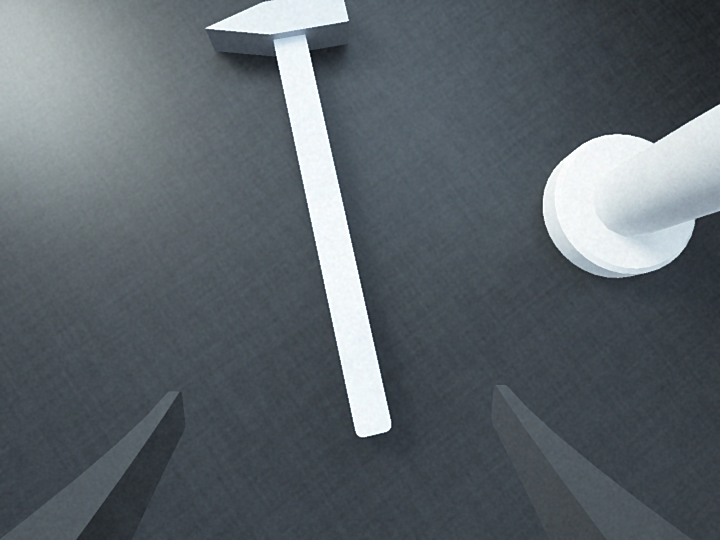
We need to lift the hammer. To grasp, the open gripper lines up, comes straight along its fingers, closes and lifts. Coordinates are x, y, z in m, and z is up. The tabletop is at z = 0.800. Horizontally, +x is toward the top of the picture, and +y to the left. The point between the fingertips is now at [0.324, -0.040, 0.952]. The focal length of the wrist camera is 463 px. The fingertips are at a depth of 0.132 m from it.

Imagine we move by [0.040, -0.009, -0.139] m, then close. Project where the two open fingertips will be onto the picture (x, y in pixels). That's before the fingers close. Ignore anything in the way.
[281, 304] and [429, 302]

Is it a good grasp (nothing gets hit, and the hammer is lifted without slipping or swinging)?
No.

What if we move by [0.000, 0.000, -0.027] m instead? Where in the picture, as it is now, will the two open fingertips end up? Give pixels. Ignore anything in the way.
[210, 396] and [467, 391]

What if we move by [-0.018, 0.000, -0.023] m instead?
[204, 454] and [471, 447]

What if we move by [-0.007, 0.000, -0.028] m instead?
[210, 416] and [466, 410]

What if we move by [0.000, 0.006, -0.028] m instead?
[191, 396] and [448, 391]
